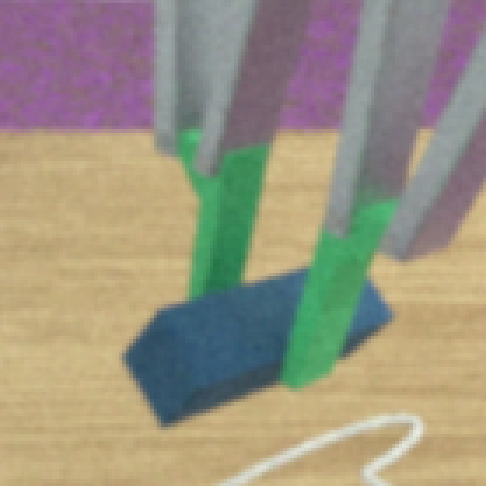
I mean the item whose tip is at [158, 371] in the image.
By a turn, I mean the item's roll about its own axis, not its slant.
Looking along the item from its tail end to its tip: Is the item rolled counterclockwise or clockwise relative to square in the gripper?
counterclockwise
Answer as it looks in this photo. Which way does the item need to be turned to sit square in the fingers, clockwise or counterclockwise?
counterclockwise
